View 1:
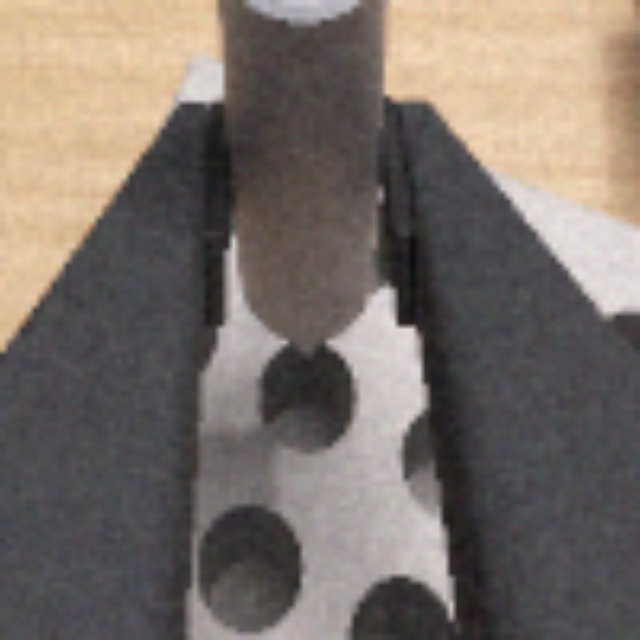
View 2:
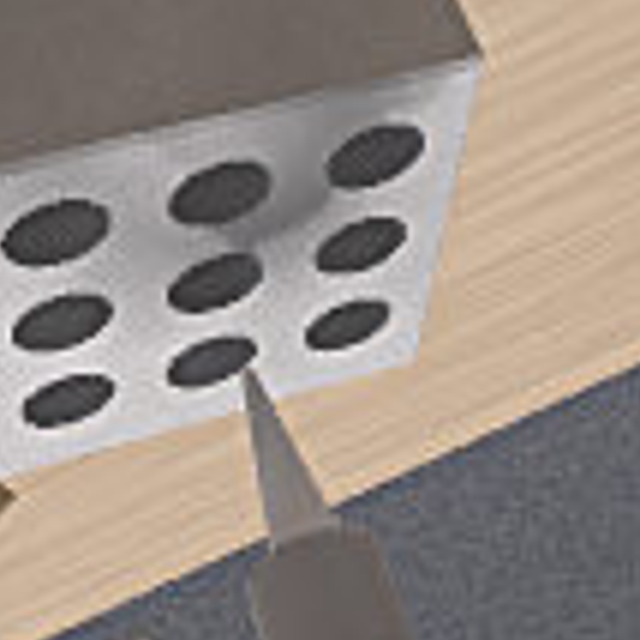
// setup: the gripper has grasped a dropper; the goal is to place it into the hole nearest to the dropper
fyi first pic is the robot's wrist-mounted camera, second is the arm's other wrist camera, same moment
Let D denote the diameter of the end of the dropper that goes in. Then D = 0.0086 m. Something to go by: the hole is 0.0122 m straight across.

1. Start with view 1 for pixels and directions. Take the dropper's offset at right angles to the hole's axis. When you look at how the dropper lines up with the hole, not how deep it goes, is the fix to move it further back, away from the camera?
No
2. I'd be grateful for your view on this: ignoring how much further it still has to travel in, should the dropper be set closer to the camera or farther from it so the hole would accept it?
closer
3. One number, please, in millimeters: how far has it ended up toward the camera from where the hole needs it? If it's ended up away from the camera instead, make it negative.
-1.3 mm
